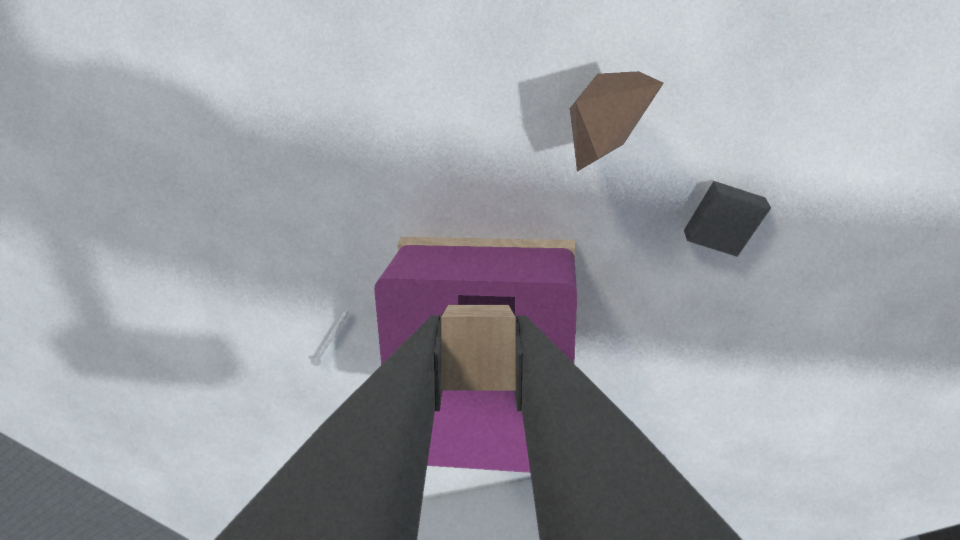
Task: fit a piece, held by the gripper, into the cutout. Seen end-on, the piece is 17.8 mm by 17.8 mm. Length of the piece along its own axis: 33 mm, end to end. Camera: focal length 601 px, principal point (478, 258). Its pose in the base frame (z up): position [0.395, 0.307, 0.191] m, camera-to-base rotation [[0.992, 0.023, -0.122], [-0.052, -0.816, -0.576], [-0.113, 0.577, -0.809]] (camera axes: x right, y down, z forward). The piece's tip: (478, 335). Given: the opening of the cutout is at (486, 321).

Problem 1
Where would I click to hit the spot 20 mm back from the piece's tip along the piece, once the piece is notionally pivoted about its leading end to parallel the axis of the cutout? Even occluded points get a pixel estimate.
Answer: (469, 371)

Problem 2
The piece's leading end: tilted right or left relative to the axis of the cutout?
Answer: left

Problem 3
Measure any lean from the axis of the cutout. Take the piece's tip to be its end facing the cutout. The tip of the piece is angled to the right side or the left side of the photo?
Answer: It is angled to the left side.

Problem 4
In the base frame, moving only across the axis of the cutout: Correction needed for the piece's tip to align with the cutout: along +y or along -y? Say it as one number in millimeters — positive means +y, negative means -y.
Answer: -6.2

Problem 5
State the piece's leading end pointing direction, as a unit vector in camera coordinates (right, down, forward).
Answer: [0.00, -0.01, 1.00]

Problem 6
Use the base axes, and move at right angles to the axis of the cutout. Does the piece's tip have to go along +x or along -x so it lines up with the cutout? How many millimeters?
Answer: 0.0 mm

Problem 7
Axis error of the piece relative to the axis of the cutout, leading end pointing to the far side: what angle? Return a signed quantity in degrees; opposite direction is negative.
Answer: 22

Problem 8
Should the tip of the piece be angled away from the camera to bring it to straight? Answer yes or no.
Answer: no

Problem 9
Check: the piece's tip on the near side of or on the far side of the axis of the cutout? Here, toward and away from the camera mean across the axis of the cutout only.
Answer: near side

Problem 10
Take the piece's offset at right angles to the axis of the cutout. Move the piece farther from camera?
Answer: Yes

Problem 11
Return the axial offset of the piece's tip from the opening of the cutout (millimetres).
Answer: 21.4

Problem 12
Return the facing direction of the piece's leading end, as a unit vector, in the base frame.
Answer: [-0.12, -0.57, -0.81]

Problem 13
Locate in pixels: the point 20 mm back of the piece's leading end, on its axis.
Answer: (478, 345)

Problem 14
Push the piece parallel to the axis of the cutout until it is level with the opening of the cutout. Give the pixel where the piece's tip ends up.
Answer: (486, 304)

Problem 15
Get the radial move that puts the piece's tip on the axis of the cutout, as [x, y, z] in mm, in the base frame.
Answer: [0.0, -6.2, 1.6]

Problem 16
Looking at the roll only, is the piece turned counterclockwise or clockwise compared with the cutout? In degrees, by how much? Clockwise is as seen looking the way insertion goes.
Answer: 0°

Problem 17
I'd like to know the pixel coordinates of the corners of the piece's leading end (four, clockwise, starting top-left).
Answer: (448, 305), (508, 305), (508, 365), (448, 365)

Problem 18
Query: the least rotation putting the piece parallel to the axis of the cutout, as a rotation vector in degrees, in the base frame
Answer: [21, -7, 2]

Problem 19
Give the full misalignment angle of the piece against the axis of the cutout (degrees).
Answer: 22
